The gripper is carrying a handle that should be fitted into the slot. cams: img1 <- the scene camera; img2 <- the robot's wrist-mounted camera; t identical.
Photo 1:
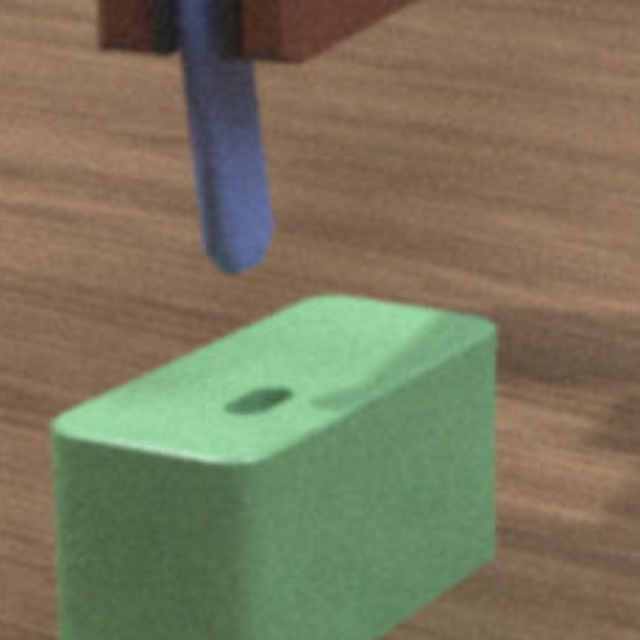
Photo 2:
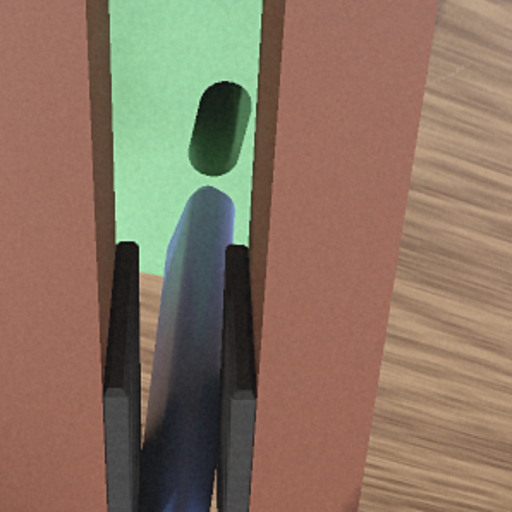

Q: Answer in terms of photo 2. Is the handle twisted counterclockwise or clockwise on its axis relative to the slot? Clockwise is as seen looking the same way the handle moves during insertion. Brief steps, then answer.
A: Across its leading end, its midline runs from (188, 206) to (215, 215)
Matched to the slot, that would run from (188, 208) to (216, 214)
So it's rolled about 7° clockwise
Final answer: Clockwise
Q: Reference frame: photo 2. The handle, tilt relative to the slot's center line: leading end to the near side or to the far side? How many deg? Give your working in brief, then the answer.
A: If it were straight, the handle would be seen about 31° from end-on
It's seen about 37° from end-on
Its rear end leans 37 - 31 = 6° to the far side, so its leading end points to the near side
Final answer: 6° to the near side
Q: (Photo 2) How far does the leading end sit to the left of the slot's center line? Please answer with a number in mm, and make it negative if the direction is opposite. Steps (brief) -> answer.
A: Leading end at (202, 211), slot at (219, 130)
Gap along the axis ≈ 20.5 mm
Pushed straight in, it lands at (201, 129)
Its miss has a component of 18.0 px left
Scale that way ≈ 7.67 px/mm
Offset = 18.0 / 7.67 = 2.3 mm
Final answer: 2.3
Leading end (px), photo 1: (241, 266)
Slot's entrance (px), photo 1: (259, 401)
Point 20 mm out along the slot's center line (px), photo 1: (257, 270)
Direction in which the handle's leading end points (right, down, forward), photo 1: [0.04, 0.93, 0.36]
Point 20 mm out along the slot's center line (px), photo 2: (222, 210)
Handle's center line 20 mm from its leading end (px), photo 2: (191, 325)
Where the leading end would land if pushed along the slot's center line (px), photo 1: (244, 399)
